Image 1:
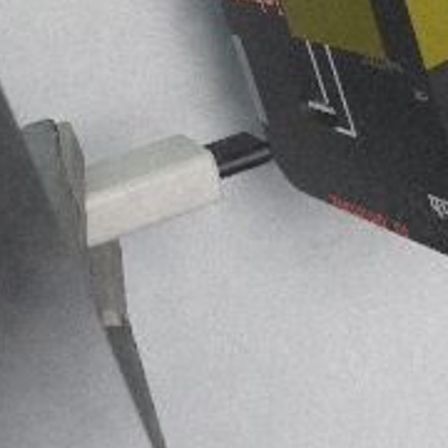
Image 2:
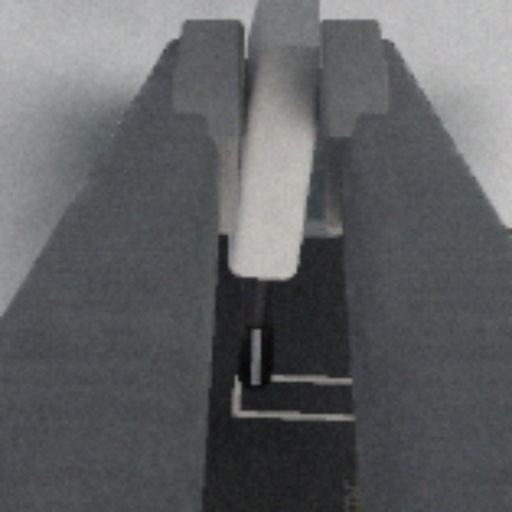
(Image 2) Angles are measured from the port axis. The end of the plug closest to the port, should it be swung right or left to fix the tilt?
It should be swung right.
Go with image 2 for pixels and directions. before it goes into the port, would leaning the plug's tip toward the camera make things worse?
yes
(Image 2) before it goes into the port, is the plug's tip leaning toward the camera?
yes
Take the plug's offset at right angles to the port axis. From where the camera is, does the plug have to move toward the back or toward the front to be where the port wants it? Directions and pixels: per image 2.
back
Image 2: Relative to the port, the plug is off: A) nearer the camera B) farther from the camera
A
